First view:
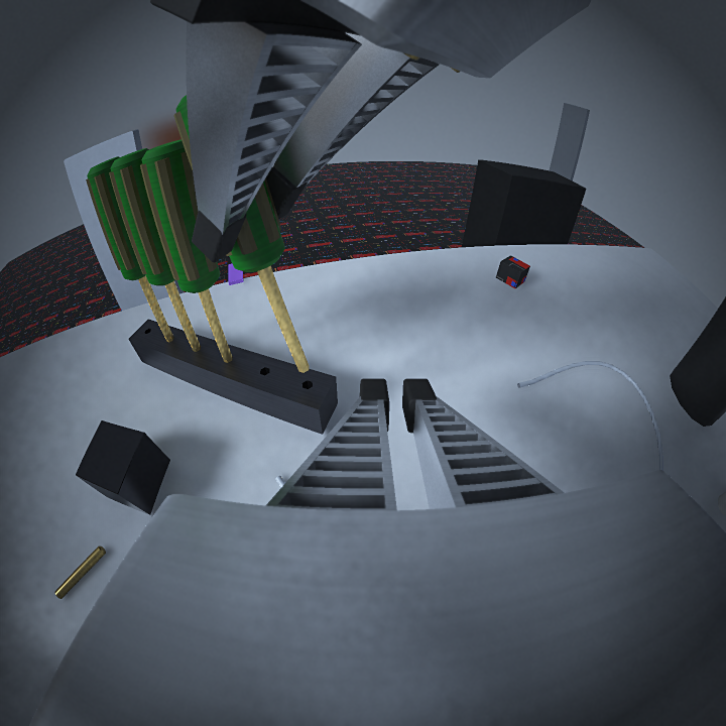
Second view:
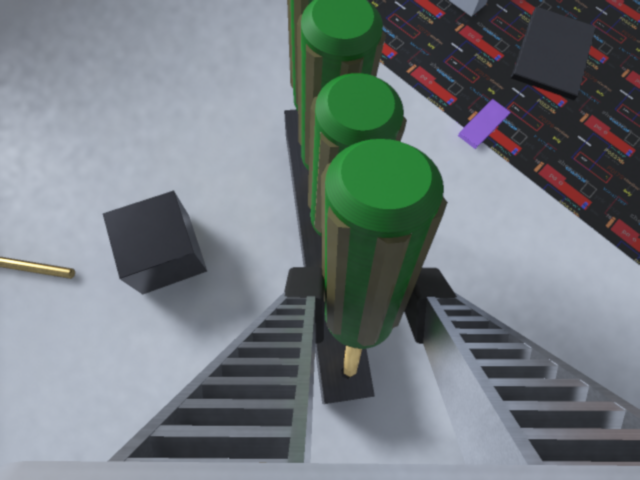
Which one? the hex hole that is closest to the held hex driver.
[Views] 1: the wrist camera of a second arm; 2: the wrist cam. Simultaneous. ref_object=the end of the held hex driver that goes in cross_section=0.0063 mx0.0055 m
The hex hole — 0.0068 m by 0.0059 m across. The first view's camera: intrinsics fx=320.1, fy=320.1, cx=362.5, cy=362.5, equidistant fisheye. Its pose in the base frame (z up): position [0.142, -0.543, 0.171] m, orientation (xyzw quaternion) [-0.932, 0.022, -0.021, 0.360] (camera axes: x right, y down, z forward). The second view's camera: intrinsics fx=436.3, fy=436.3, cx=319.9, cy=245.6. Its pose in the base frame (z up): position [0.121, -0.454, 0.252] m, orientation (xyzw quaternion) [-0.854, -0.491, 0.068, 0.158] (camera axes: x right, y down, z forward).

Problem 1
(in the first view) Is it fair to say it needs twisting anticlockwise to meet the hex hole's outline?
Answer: Yes
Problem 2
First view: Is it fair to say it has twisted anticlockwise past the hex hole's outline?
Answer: No
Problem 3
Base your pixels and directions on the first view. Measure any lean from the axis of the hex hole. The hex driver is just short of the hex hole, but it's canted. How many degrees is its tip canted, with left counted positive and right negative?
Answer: -10°
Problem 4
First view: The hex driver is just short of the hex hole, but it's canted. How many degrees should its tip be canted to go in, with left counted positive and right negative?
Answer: +10°
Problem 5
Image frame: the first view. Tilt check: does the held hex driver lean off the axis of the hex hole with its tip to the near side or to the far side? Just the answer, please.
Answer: near side
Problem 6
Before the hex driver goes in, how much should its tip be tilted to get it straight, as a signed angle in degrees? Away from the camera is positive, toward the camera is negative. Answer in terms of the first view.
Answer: +5°
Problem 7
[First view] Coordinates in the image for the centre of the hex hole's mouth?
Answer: [307, 384]
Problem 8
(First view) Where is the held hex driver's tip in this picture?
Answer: [304, 369]
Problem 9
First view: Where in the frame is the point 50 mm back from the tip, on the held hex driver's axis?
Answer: [273, 292]
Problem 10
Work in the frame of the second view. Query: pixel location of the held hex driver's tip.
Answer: [349, 370]
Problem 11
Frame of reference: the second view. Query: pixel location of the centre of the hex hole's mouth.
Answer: [347, 372]
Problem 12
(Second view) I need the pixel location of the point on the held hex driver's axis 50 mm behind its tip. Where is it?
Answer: [356, 334]
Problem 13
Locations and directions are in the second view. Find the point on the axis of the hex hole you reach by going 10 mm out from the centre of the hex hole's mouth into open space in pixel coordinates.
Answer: [349, 370]
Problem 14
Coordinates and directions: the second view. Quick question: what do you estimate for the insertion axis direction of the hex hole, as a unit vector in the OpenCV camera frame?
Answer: [-0.04, 0.34, 0.94]
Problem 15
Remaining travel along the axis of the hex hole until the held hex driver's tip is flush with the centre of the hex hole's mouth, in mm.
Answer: 13.8 mm
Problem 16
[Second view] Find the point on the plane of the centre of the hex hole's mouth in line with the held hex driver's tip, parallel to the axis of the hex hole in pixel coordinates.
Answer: [347, 372]
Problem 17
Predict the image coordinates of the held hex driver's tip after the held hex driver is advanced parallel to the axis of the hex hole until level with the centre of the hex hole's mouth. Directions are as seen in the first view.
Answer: [307, 384]
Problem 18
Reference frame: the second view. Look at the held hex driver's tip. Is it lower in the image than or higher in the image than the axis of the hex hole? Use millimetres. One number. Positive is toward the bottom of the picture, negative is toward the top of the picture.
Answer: -0.1
